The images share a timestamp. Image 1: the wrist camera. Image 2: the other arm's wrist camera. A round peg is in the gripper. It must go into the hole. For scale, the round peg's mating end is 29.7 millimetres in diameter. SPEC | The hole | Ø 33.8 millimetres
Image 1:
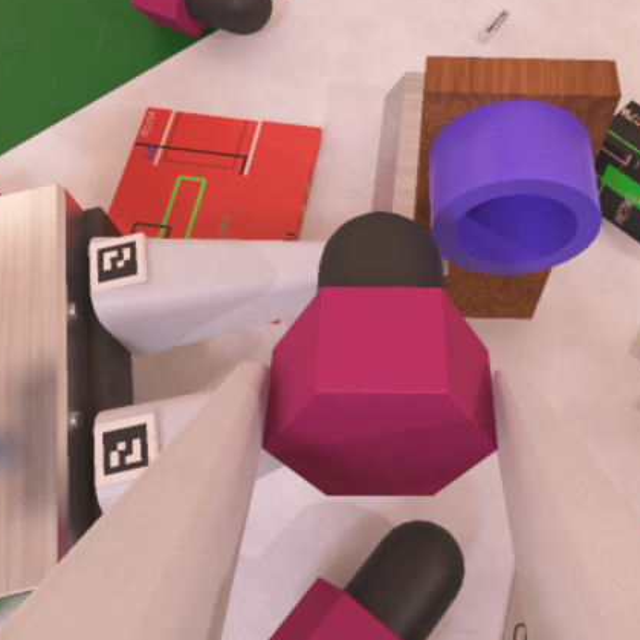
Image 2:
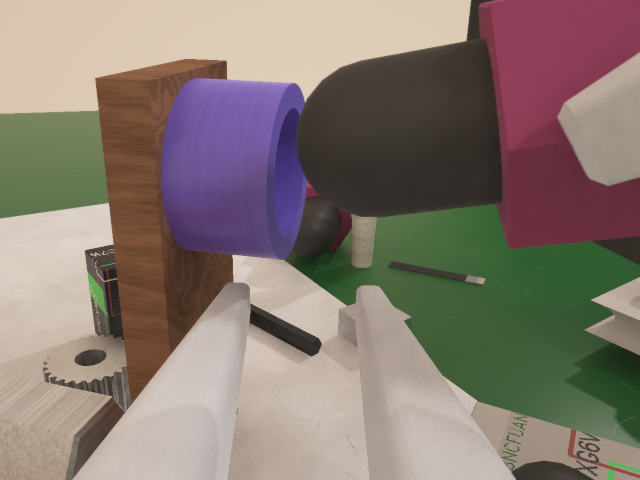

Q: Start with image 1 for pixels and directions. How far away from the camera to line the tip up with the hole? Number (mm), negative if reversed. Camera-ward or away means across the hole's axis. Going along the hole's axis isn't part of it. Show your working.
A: Image 1: tip at (381,231), hole at (515,231)
Image 2: tip at (300,151), hole at (290,173)
Let g be the gap along the axis, d the offset away from image 1's camera, and s the offset to the right in image 1
s ≈ -34.9 mm
In image 1 it looks -3.2 mm out along the axis: 0.83 g + 0.55 d + 0.05 s = -3.2
In image 2 it looks -4.4 mm across the axis (down is positive): 0.93 d - 0.38 s = -4.4
Solving: g = 10.8 mm, d = -19.0 mm
=> 19.0
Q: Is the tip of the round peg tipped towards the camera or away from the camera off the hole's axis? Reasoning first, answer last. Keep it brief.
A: If it were straight, the round peg would be seen about 56° from end-on
It's seen about 44° from end-on
Its back end leans 56 - 44 = 12° towards the camera, so its tip points away from the camera
=> away
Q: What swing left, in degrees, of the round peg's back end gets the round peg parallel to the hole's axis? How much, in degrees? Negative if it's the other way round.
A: 2
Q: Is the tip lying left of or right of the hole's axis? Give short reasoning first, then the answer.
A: Tip at (381,231), hole at (515,231)
Gap along the axis ≈ 10.9 mm
Pushed straight in, it lands at (381,195)
Its miss has a component of 131.9 px left
Scale that way ≈ 3.78 px/mm
Offset = 131.9 / 3.78 = 34.9 mm
=> left
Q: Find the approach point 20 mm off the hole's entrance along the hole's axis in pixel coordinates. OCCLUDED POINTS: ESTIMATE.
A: (520,295)
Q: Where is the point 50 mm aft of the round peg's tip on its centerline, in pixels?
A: (380,400)
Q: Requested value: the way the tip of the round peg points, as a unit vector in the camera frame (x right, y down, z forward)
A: [-0.01, -0.77, 0.64]
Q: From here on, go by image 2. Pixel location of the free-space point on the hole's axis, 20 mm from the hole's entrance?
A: (365,178)
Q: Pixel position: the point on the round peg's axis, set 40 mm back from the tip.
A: (512,119)
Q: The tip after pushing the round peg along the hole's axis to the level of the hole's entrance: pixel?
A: (247,147)
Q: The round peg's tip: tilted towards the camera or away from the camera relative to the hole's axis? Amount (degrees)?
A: away, 3 degrees
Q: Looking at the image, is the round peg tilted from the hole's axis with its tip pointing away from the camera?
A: yes
